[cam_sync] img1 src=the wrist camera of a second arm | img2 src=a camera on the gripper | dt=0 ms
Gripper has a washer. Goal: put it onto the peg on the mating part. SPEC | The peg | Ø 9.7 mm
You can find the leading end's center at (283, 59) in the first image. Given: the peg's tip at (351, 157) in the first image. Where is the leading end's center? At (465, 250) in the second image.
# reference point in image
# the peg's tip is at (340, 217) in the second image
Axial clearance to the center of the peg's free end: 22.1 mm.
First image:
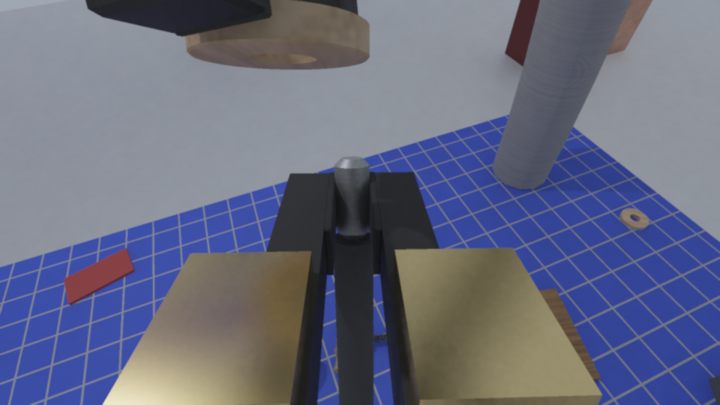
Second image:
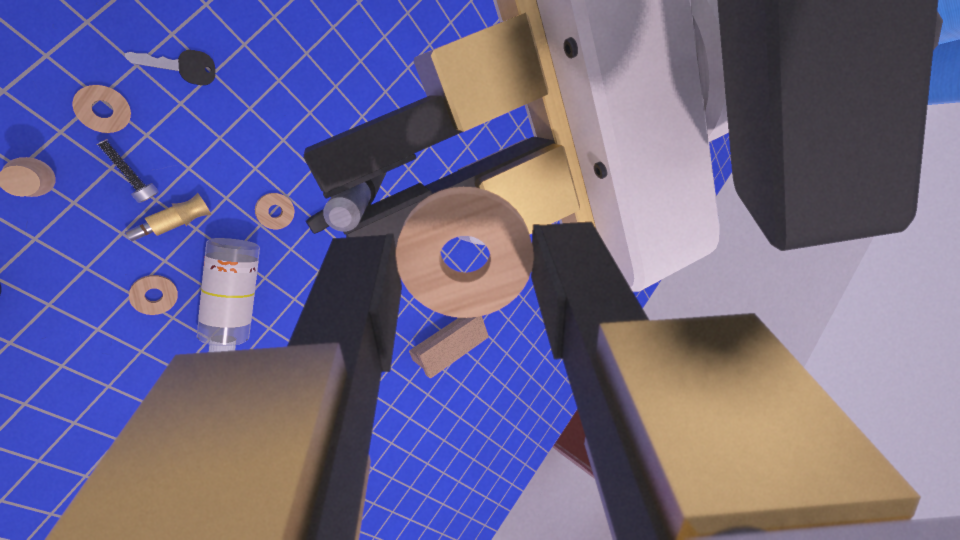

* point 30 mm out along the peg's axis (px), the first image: (349, 38)
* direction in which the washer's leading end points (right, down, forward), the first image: [0.00, 0.97, 0.24]
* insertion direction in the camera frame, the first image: [0.01, 0.96, 0.28]
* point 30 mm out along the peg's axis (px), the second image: (309, 267)
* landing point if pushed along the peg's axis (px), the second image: (462, 216)
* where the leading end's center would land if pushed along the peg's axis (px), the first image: (291, 184)

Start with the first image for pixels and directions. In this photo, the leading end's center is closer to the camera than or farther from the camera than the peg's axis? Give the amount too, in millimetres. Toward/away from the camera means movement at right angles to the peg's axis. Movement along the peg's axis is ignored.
closer, 29.5 mm

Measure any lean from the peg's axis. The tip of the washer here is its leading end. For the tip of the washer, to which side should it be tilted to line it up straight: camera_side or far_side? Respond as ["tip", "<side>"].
["tip", "far_side"]

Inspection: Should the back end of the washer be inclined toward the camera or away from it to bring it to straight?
The back end should be inclined 2° toward the camera.
